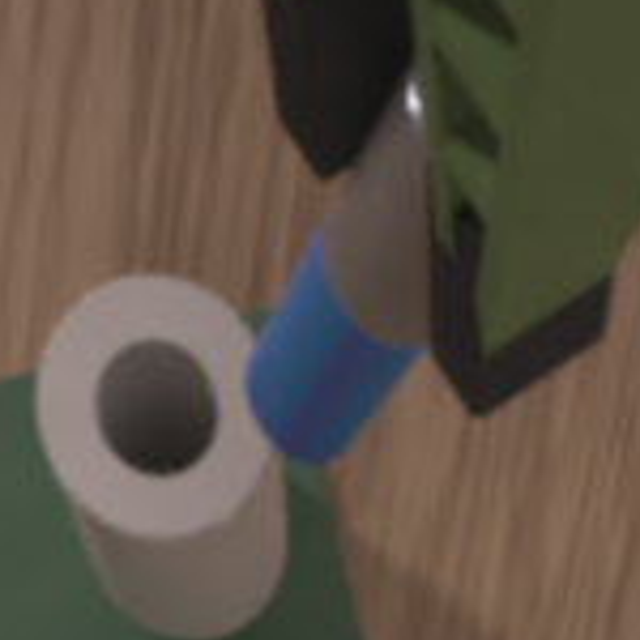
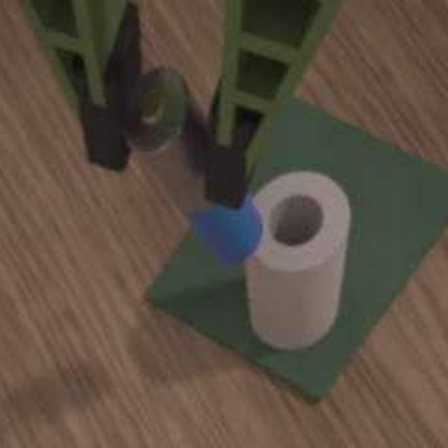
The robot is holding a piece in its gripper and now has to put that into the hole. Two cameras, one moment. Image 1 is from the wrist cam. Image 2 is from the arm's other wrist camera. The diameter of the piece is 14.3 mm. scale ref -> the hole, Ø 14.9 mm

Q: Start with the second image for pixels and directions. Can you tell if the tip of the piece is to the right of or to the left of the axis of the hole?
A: left
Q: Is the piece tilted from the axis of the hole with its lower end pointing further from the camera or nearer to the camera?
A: further
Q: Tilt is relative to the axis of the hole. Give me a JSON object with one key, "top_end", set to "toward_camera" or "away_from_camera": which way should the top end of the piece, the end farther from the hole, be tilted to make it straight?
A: {"top_end": "away_from_camera"}
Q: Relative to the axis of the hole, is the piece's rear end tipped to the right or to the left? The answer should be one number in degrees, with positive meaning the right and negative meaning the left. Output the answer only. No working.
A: -15
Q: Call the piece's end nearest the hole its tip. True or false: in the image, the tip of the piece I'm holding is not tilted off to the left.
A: True
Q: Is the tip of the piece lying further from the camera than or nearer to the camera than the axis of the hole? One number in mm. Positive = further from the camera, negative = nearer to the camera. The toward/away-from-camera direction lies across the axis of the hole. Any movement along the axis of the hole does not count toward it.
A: -9.0
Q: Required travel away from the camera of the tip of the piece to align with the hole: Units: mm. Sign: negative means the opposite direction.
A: 9.0
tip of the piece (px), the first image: [303, 396]
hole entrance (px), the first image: [157, 408]
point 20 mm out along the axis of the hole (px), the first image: [134, 315]
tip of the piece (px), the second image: [237, 234]
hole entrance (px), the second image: [295, 220]
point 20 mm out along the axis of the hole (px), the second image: [297, 155]
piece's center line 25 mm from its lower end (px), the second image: [202, 182]
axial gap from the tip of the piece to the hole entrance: 9.2 mm
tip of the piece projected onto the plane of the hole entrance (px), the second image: [239, 260]
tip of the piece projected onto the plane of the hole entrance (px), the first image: [305, 434]
